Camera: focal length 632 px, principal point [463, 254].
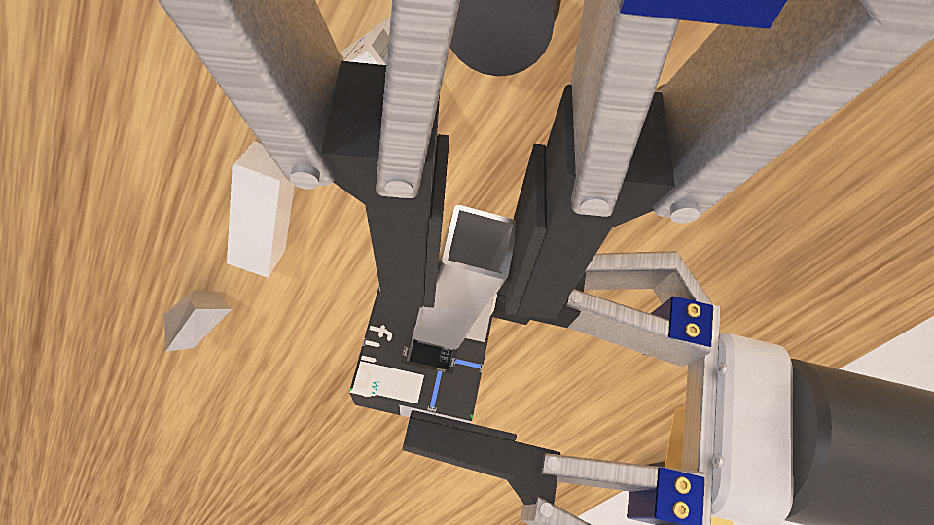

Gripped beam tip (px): [440, 322]
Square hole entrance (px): [432, 342]
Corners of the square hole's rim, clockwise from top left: [416, 317], [458, 327], [449, 368], [405, 359]
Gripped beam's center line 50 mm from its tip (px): [466, 269]
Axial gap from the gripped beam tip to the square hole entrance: 20.7 mm
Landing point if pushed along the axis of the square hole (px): [437, 339]
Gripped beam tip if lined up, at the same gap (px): [434, 326]
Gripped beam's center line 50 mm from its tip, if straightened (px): [449, 264]

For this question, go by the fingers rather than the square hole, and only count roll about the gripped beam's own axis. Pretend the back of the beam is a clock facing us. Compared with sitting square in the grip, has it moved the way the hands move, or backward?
It has moved the way the hands move, 8°.

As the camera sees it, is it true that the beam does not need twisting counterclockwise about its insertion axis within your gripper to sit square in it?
No

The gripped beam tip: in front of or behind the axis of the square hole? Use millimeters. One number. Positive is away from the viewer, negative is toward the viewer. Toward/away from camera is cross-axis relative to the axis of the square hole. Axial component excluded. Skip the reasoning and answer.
1.5

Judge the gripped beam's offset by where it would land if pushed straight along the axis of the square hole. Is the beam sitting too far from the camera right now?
Yes

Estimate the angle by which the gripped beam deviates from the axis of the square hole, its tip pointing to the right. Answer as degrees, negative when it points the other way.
-5

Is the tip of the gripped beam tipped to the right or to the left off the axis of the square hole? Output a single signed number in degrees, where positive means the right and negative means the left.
-5

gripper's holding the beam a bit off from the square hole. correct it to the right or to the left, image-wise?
to the left

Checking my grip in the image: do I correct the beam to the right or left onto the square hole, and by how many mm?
Left, 1.6 mm
